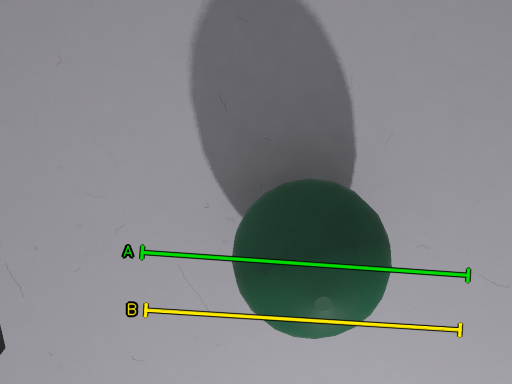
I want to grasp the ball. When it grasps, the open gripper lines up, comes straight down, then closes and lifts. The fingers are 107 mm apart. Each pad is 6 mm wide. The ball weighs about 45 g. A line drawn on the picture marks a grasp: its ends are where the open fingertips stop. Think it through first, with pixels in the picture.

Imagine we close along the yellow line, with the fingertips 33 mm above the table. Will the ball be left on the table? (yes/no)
Open fingertips: (145, 310) and (460, 329)
Way in: clear.
The fingers overlap it by 12 mm from their tips.
They meet a corner or a slope.
That's too steep for friction to hold.
Answer: yes
